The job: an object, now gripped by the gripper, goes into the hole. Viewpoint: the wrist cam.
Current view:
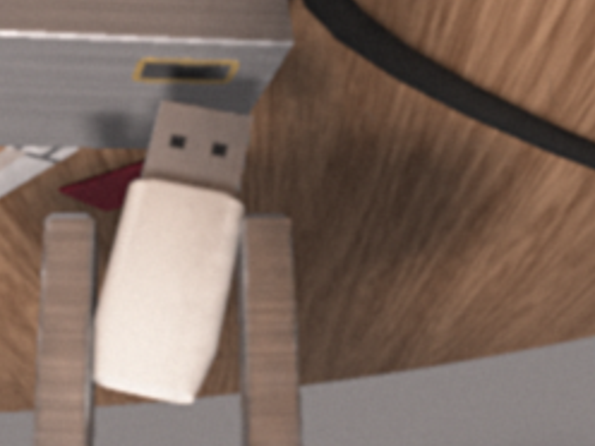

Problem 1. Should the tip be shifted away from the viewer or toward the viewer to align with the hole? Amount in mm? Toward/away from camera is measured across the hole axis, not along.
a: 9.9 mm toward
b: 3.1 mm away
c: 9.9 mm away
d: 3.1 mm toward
b

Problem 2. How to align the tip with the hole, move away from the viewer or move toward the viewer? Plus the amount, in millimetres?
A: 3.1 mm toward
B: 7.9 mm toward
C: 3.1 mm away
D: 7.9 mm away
C

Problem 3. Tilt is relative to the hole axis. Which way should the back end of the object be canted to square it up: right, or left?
It should be canted right.

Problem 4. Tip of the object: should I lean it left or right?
Left.

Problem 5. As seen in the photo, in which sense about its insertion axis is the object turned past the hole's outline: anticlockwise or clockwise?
anticlockwise

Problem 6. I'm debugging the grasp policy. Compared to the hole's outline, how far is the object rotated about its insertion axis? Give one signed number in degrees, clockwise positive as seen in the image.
-12°

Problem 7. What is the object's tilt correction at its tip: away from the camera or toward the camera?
The tip needs 5° toward the camera.
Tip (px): [206, 115]
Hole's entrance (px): [185, 71]
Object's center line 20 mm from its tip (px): [173, 256]
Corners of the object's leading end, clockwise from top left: [161, 98], [253, 115], [250, 132], [161, 115]
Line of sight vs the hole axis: 62°
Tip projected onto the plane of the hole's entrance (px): [200, 58]
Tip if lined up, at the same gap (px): [191, 127]
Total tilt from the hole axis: 18°
